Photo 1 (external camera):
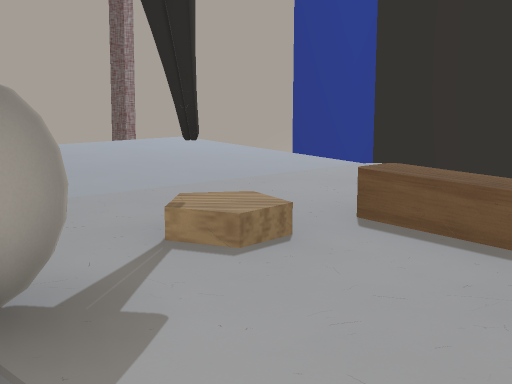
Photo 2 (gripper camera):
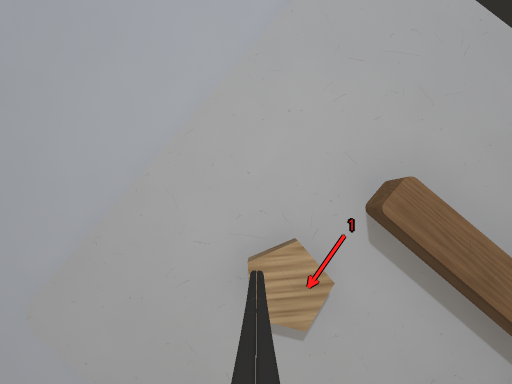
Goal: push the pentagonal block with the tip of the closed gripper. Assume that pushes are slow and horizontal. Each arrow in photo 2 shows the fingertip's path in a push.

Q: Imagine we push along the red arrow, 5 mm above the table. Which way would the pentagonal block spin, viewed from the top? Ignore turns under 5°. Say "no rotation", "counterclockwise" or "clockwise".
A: clockwise
